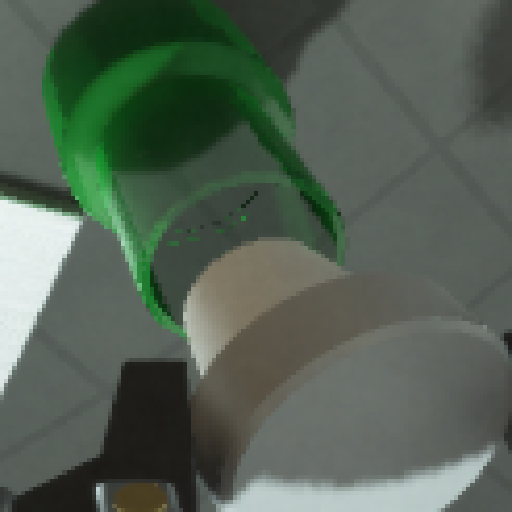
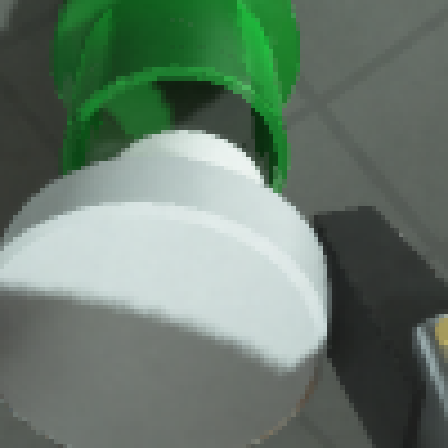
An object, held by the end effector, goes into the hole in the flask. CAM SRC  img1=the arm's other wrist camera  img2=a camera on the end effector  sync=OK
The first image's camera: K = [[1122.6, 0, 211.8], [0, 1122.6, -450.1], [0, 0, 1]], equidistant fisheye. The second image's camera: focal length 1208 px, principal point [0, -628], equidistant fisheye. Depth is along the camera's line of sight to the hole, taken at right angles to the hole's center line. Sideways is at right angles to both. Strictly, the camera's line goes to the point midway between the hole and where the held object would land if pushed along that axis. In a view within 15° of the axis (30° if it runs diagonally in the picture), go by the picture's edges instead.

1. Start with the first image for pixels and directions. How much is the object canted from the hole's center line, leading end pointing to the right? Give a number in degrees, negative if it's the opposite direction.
-6

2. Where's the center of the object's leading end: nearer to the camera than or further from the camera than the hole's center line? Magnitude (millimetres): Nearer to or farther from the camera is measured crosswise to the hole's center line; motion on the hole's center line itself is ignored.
0 mm

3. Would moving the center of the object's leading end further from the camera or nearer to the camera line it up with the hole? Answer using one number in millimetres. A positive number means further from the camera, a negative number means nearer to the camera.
0

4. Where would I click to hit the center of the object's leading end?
[257, 301]

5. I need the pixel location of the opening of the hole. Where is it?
[245, 264]

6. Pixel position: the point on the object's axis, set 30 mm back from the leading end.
[371, 440]

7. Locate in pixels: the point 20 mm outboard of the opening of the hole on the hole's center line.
[294, 349]

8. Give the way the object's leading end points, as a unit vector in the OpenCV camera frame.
[-0.36, 0.04, 0.93]

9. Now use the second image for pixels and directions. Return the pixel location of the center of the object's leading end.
[183, 198]

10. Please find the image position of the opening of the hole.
[174, 165]

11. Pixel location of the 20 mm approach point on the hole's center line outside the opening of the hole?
[172, 244]

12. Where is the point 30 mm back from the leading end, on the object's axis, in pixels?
[147, 338]

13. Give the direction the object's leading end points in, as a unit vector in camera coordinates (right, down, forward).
[0.25, 0.16, 0.96]

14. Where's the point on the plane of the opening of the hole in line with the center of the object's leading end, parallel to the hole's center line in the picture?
[183, 165]

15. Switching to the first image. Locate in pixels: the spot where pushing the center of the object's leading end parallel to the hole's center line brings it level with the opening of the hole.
[237, 265]

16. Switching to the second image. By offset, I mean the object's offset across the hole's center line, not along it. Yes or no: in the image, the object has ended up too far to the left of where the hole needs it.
No
